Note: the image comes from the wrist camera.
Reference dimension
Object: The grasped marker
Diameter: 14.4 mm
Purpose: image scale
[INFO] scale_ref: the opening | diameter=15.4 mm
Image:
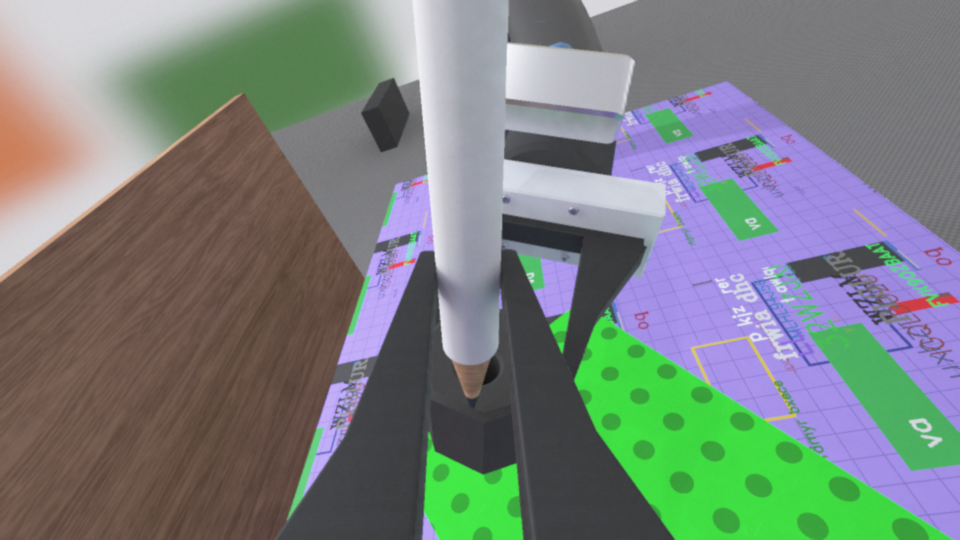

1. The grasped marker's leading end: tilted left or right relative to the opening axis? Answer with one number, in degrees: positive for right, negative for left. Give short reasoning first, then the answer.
Leading end at (472, 406)
50 mm back along its center line: (468, 281)
If it were straight, that would be at (471, 281)
The difference has a component of 2.1 px left
At about 4.34 px/mm, that's 2.1 / 4.34 = 0.5 mm
Its rear end leans asin(0.5 / 50) = 1° that way, so its leading end points right
Final answer: 1
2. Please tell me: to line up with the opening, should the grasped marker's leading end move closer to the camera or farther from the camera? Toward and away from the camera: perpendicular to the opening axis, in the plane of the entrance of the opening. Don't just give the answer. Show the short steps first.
Leading end at (472, 406), opening at (477, 364)
Gap along the axis ≈ 4.0 mm
Pushed straight in, it lands at (472, 413)
Its miss has a component of 49.0 px closer to the camera
Scale that way ≈ 2.61 px/mm
Offset = 49.0 / 2.61 = 18.8 mm
Final answer: Farther
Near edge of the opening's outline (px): (478, 383)
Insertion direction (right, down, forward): [0.00, 0.77, 0.64]
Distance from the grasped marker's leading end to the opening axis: 18.9 mm
